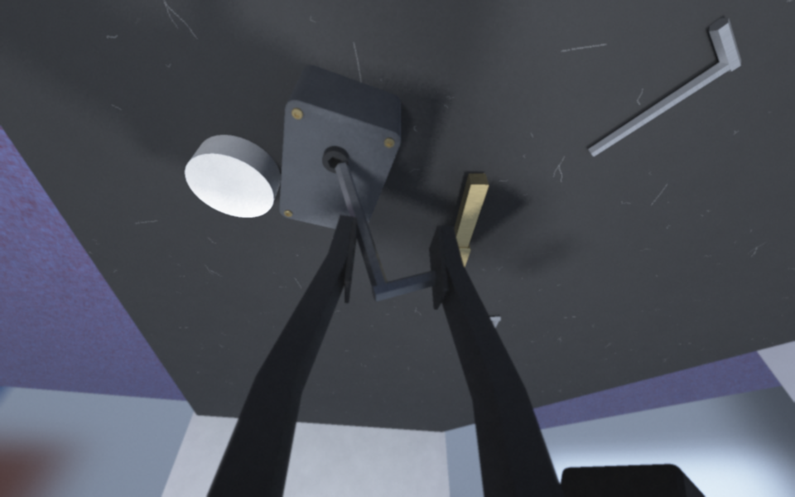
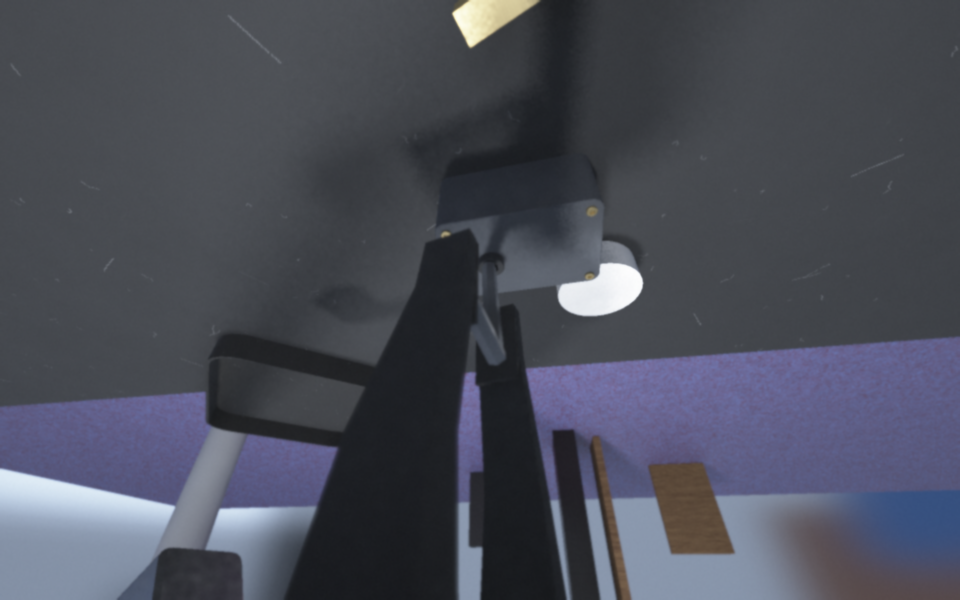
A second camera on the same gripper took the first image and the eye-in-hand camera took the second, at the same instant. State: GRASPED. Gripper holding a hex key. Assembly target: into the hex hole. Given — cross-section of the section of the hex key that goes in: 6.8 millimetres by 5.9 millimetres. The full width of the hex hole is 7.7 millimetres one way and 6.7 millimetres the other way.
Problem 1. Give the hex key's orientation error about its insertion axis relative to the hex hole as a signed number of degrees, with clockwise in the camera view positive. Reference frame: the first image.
-11°

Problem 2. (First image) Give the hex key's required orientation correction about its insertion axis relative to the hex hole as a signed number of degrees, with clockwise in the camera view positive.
11°

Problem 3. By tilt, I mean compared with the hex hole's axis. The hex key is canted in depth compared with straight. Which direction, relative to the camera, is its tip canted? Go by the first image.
Toward the camera

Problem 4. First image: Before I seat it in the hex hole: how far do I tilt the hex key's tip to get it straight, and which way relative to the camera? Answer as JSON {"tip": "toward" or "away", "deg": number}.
{"tip": "away", "deg": 6}

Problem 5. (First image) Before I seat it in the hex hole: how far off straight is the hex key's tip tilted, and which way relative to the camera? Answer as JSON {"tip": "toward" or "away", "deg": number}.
{"tip": "toward", "deg": 6}

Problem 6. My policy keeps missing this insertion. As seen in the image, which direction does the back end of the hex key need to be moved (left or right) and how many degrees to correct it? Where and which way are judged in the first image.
Left, 22 degrees

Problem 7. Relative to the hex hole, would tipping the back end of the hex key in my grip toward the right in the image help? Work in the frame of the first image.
No

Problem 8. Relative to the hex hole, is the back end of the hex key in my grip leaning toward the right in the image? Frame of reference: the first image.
Yes

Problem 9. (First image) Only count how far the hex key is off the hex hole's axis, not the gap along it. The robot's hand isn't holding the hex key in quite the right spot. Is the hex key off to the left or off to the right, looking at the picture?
It's off to the right.

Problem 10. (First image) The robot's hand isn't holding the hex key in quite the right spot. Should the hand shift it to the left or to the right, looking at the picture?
It should shift it to the left.

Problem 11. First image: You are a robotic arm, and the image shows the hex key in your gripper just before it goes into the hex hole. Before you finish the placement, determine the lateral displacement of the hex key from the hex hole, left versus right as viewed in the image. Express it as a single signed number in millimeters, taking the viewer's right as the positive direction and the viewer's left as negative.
+3.4 mm
